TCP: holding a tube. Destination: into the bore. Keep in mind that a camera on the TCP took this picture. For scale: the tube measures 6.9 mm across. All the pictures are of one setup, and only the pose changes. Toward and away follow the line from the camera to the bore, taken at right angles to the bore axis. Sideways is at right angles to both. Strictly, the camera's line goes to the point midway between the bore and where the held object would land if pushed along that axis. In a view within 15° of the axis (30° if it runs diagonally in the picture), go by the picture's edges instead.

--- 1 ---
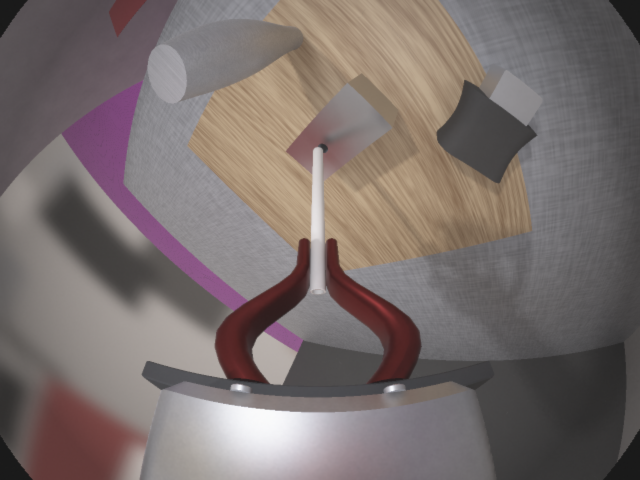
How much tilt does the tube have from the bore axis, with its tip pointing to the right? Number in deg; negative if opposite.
-20
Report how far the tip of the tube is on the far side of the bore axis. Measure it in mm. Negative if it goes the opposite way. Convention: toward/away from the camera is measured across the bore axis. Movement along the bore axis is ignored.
-2.0
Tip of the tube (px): (318,151)
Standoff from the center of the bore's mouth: 9.1 mm

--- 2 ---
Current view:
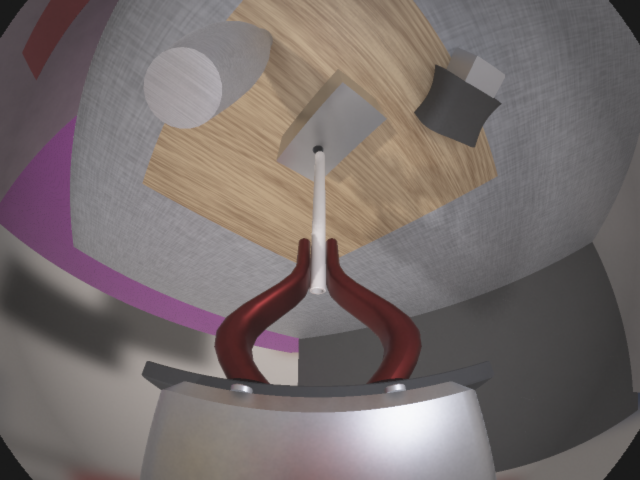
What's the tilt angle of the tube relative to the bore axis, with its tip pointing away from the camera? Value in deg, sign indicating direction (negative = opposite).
+2
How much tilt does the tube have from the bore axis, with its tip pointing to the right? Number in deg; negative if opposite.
+1
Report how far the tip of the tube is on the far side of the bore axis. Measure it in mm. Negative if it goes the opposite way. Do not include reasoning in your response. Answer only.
+0.7
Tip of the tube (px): (320,155)
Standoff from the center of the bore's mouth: 6.2 mm

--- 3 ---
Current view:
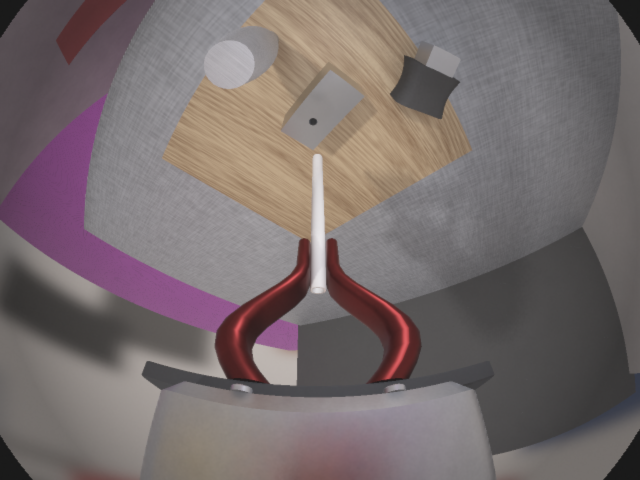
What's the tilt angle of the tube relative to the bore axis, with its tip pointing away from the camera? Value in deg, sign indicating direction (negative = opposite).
+4
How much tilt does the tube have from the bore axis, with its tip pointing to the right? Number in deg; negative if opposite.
0
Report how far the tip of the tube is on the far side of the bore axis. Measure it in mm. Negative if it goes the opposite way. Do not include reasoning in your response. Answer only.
-3.4
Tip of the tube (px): (317,157)
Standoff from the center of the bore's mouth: 67.4 mm

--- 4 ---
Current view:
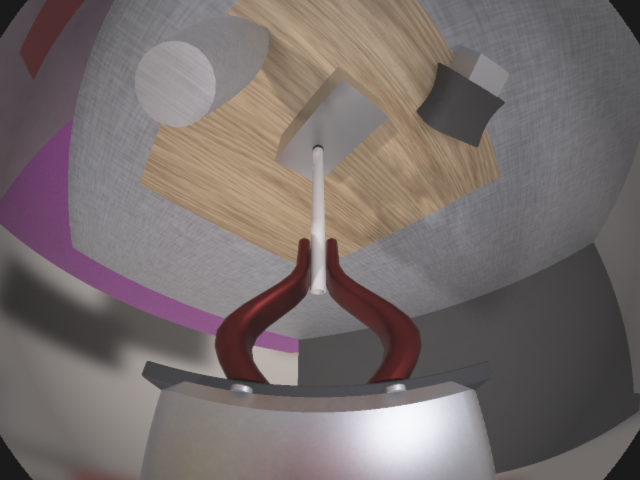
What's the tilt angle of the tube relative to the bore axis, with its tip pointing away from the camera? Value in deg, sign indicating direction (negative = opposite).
0
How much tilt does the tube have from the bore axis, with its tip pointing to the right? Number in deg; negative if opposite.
0
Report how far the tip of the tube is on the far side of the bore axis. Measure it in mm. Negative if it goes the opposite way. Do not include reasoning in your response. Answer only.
0.0
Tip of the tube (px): (318,151)
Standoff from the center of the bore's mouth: 2.4 mm

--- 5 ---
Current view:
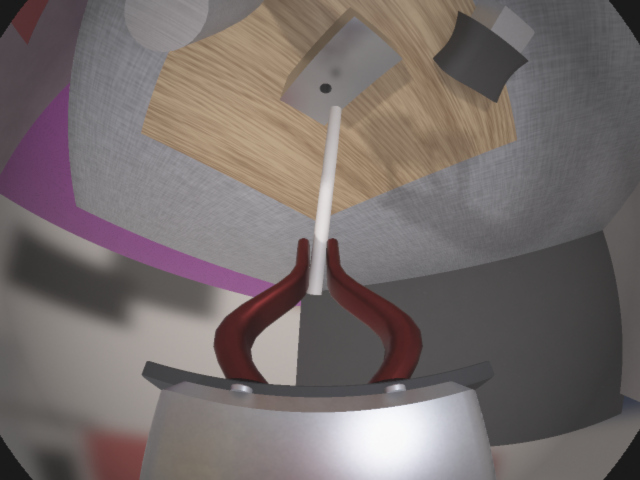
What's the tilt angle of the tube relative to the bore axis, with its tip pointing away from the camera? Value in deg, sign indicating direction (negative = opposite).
-15
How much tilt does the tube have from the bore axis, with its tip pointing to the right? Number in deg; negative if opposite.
+4
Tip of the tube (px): (335,109)
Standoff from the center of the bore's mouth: 26.3 mm

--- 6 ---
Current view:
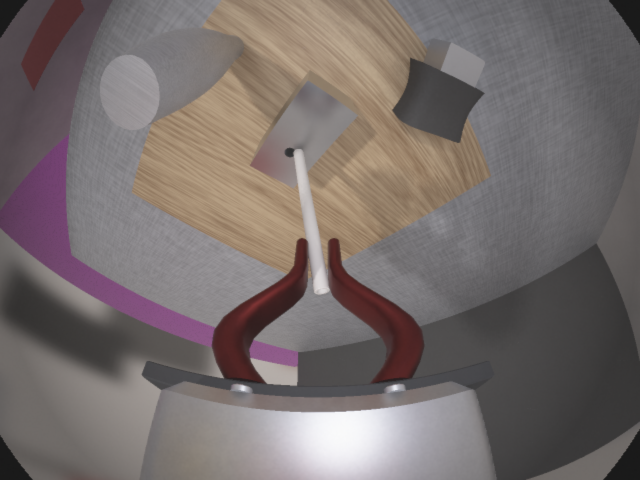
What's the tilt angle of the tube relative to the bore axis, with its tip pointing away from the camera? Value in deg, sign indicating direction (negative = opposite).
-1
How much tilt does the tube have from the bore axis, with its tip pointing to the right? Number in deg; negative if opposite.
-9
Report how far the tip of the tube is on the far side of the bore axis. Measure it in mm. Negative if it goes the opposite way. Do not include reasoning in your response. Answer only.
-2.0
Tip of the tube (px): (298,152)
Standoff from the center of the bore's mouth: 2.0 mm

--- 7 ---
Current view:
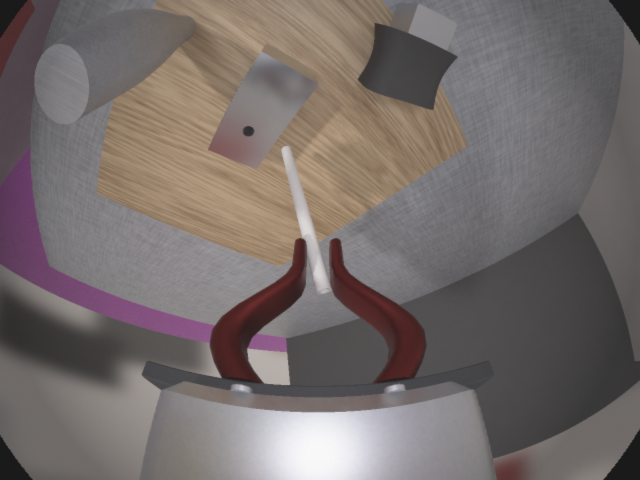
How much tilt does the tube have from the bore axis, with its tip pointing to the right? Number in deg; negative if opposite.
-7
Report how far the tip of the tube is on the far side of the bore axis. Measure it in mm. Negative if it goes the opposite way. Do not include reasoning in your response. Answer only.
+11.9
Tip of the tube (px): (286,150)
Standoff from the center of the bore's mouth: 2.2 mm

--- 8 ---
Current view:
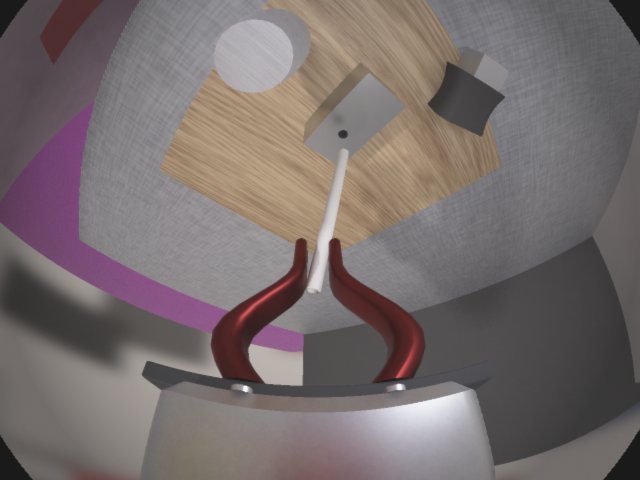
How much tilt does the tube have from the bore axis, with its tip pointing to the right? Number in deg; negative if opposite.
+11
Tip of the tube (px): (343,152)
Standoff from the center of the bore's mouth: 27.4 mm
